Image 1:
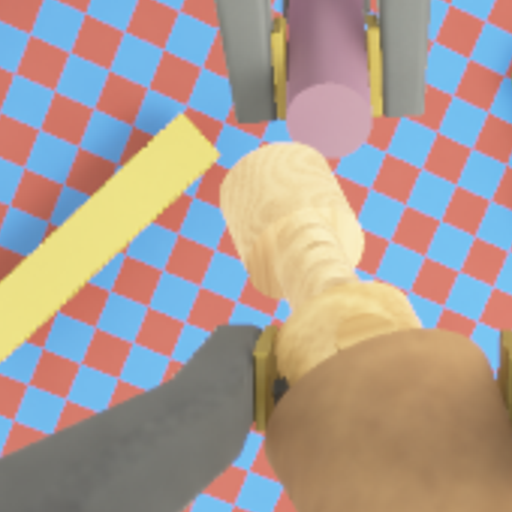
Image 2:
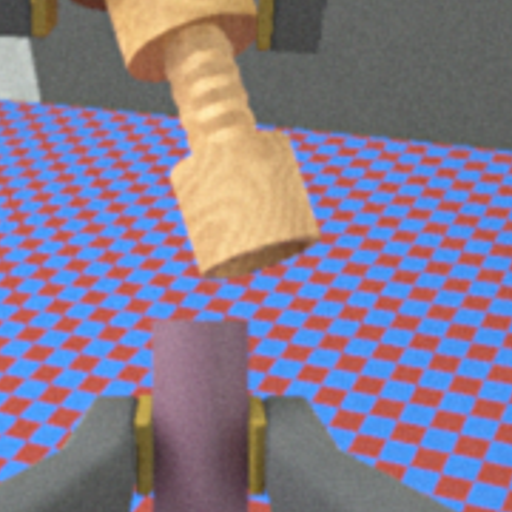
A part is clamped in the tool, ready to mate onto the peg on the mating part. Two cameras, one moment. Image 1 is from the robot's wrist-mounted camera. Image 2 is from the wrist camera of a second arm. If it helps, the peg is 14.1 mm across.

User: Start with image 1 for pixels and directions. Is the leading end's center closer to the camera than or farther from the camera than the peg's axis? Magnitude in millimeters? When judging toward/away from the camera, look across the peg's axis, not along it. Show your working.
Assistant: Image 1: leading end at (275, 189), peg at (329, 122)
Image 2: leading end at (261, 259), peg at (200, 321)
Let g be the gap along the axis, d the offset away from image 1's camera, and s the offset to the right in image 1
s ≈ -8.7 mm
In image 1 it looks 10.4 mm out along the axis: 0.53 g + 0.85 d + 0.04 s = 10.4
In image 2 it looks 9.3 mm out along the axis: 1.0 g - 0.04 d = 9.3
Solving: g = 9.6 mm, d = 6.7 mm
Answer: farther, 6.7 mm
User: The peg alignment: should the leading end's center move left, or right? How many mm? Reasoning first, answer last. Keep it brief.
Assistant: Leading end at (275, 189), peg at (329, 122)
Gap along the axis ≈ 9.5 mm
Pushed straight on, it lands at (276, 156)
Its miss has a component of 52.9 px left
Scale that way ≈ 6.06 px/mm
Offset = 52.9 / 6.06 = 8.7 mm
Answer: right, 8.7 mm
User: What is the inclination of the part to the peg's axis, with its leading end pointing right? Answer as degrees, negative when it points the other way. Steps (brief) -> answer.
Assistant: Leading end at (275, 189)
50 mm back along its center line: (383, 420)
If it were straight, that would be at (268, 413)
The difference has a component of 115.3 px right
At about 7.54 px/mm, that's 115.3 / 7.54 = 15.3 mm
Its tail end leans asin(15.3 / 50) = 18° that way, so its leading end points left
Answer: -18
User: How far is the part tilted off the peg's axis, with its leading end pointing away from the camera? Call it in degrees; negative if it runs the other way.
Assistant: -5
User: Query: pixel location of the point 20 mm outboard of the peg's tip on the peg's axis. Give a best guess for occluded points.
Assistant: (331, 193)
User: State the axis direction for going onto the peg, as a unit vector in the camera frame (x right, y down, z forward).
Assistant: [-0.05, -0.71, 0.70]
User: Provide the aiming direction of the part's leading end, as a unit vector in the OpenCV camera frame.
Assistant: [-0.35, -0.73, 0.59]
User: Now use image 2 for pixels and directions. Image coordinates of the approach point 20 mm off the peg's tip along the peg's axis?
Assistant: (200, 182)
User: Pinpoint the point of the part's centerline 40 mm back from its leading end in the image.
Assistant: (182, 10)
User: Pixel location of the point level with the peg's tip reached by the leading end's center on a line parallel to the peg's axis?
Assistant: (261, 323)
